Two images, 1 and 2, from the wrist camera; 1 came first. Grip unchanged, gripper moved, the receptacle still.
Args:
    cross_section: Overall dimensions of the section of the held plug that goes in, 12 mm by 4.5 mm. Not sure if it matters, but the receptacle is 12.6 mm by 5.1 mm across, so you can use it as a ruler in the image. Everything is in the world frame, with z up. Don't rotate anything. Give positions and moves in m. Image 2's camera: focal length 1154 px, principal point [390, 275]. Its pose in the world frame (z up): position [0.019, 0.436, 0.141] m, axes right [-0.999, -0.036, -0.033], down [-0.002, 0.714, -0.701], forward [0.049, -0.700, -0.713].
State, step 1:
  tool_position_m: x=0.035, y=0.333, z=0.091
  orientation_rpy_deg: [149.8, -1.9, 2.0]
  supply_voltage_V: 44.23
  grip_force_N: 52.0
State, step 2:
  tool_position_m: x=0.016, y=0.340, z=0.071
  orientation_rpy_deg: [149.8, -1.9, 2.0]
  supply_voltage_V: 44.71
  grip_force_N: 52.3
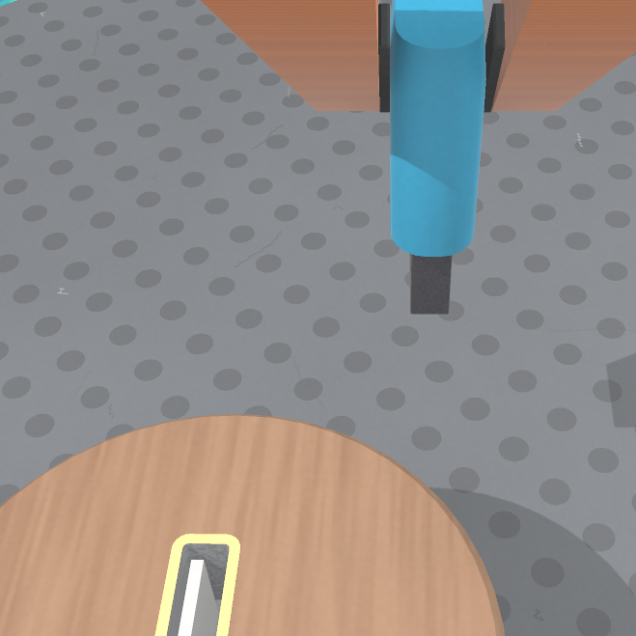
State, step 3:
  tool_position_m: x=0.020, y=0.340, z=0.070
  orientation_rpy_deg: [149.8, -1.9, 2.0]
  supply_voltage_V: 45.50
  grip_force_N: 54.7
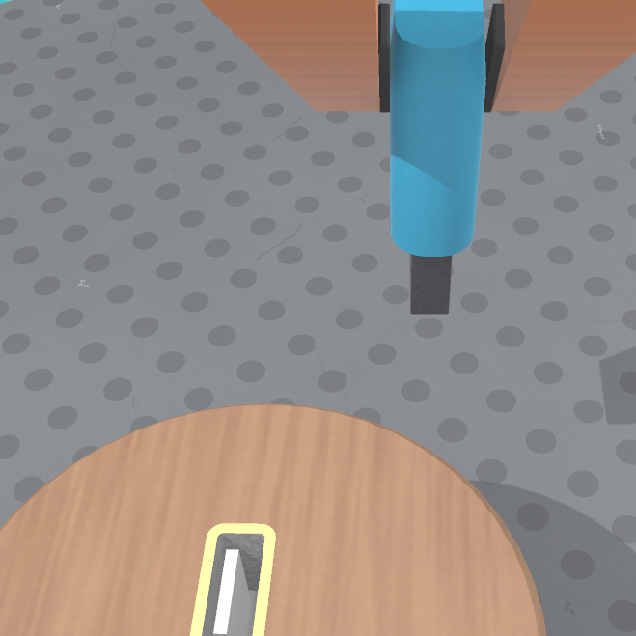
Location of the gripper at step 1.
x=0.035, y=0.333, z=0.091
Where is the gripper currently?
x=0.020, y=0.340, z=0.070
